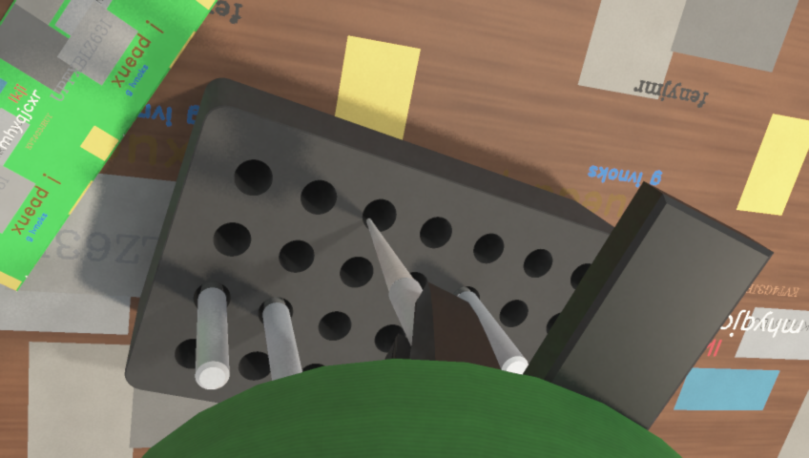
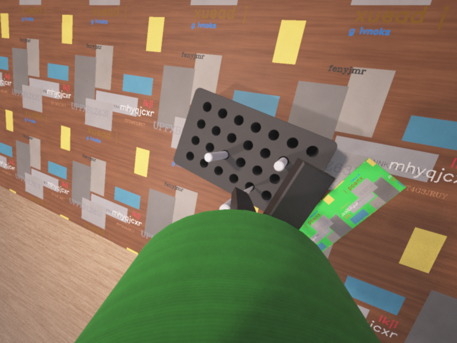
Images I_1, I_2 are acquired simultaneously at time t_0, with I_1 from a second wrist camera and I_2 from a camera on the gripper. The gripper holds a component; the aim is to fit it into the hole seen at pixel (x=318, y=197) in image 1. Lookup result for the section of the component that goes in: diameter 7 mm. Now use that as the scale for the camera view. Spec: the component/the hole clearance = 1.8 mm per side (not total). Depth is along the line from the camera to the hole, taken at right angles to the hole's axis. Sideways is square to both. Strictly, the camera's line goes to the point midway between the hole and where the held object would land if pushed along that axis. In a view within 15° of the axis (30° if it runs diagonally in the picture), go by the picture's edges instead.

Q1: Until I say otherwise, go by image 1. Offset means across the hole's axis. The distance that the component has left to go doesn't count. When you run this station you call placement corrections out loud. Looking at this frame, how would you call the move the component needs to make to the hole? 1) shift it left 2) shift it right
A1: 1
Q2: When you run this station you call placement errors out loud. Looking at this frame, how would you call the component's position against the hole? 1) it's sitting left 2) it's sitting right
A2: 2
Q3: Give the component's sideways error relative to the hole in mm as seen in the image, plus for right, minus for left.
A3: +9.8 mm
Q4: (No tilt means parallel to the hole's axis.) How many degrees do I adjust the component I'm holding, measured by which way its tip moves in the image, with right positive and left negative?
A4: -1.6°
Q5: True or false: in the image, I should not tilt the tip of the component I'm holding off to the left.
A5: False
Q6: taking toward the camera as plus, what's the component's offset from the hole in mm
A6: -13.4 mm
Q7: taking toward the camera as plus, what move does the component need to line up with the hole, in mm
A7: +13.4 mm
